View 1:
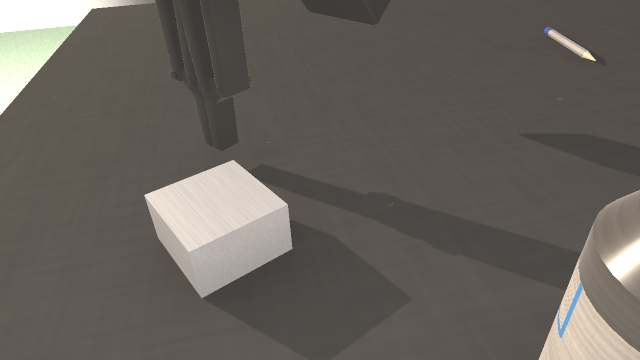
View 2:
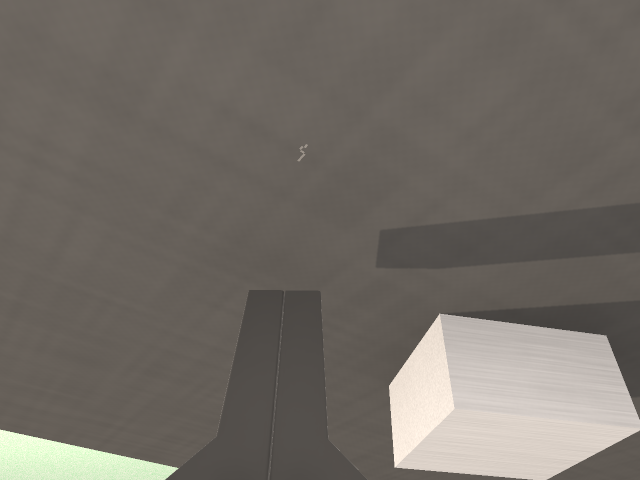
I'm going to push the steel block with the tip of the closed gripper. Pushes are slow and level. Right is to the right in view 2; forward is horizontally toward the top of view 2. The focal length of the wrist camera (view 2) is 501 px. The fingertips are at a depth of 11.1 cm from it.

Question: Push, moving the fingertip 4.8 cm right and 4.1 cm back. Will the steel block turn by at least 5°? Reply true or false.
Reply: false

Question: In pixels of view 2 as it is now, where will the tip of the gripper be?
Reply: (462, 391)

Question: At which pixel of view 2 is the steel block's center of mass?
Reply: (496, 404)
